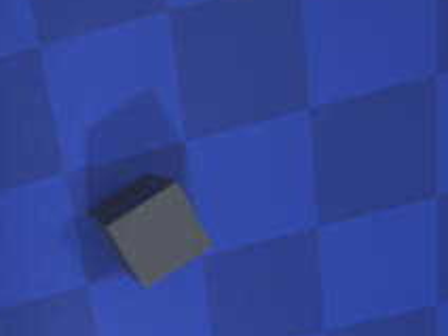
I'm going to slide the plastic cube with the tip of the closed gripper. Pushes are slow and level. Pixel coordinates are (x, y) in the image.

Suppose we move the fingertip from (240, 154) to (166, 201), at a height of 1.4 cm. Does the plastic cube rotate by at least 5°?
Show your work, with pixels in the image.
In the image, it goes mostly left.
The center of mass is at (146, 228).
The push's line passes above the center of mass.
Pushing left, above the center of mass, turns it counterclockwise.
Answer: Yes.
